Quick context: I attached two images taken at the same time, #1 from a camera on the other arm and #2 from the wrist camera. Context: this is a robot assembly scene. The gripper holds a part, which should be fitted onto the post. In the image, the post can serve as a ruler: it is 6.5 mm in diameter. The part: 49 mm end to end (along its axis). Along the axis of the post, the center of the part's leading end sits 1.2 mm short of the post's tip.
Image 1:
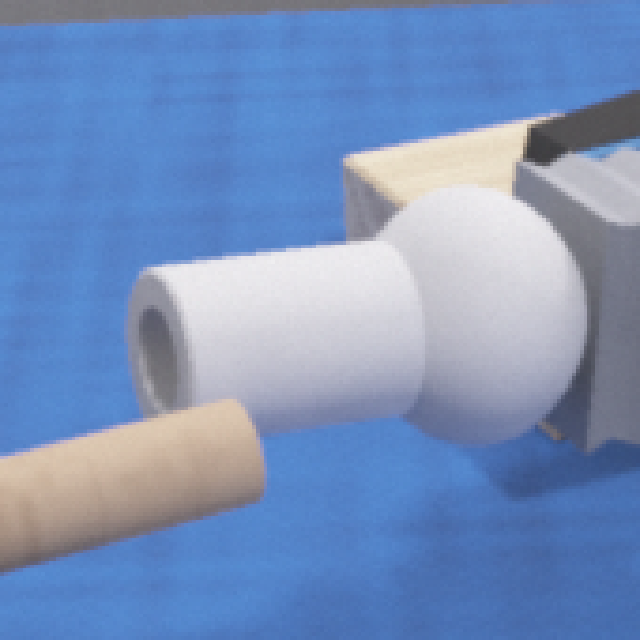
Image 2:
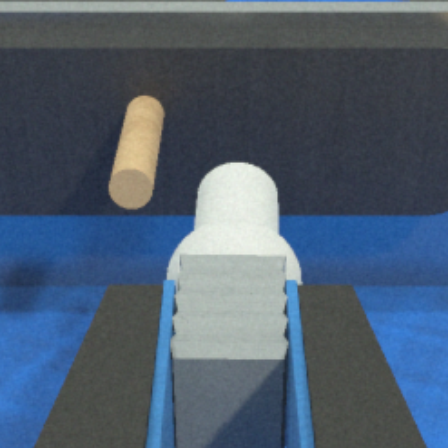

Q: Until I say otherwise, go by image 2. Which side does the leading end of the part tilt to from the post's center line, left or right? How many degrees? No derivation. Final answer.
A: 1° right
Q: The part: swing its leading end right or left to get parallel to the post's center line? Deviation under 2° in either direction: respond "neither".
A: neither
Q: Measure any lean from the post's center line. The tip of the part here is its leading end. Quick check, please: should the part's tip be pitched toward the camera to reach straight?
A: No
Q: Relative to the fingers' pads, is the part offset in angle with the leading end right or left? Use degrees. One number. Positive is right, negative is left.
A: +2
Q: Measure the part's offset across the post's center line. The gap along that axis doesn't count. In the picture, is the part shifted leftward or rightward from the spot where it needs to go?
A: It's shifted rightward.
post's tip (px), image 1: [242, 451]
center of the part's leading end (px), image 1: [157, 359]
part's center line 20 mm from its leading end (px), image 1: [433, 321]
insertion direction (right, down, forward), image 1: [-0.89, 0.26, -0.37]
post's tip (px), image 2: [130, 188]
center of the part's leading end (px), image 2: [237, 197]
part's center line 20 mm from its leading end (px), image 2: [234, 271]
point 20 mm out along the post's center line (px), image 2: [119, 248]
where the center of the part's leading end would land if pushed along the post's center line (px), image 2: [237, 194]
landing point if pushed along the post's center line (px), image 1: [140, 364]
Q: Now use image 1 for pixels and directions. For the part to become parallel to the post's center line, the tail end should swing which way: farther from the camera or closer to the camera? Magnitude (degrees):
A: 1° closer
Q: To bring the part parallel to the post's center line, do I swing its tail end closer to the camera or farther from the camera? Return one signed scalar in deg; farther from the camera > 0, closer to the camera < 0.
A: -1
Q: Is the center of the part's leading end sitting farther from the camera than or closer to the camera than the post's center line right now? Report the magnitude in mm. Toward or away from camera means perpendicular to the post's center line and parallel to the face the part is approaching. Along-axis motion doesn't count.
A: 14.3 mm farther
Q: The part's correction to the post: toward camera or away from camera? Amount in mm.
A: Toward camera, 14.3 mm.
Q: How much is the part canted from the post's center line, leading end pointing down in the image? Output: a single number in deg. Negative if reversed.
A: -6
